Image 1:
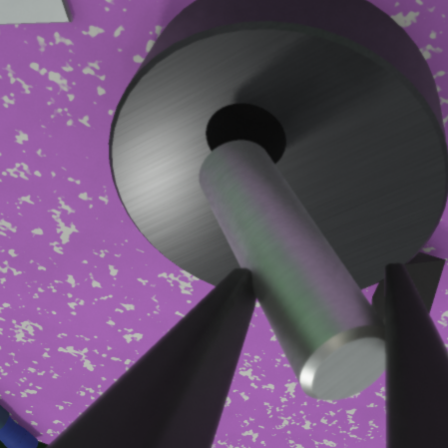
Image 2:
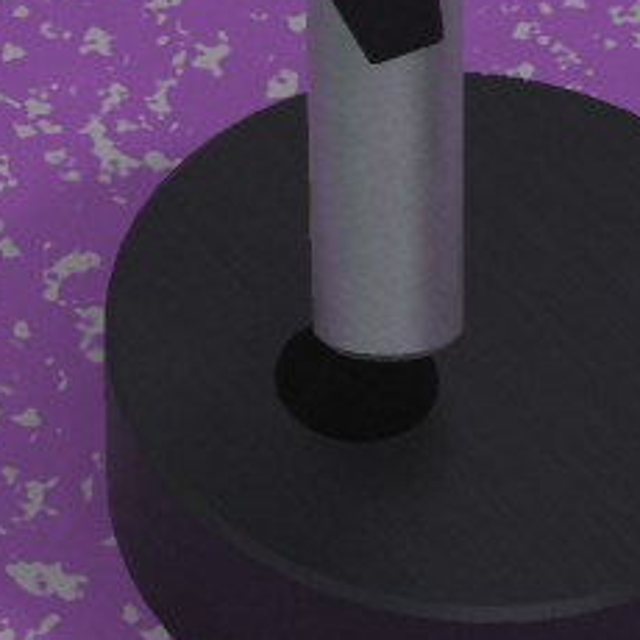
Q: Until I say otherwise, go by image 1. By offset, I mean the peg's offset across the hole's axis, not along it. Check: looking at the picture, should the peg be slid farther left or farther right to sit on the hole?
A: Farther right
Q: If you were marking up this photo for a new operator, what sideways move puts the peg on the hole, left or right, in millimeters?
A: Right, 1.1 mm
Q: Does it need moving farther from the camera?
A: No.
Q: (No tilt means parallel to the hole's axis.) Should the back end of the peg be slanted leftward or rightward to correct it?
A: It should be slanted leftward.
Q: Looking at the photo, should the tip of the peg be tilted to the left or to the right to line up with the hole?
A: To the right.
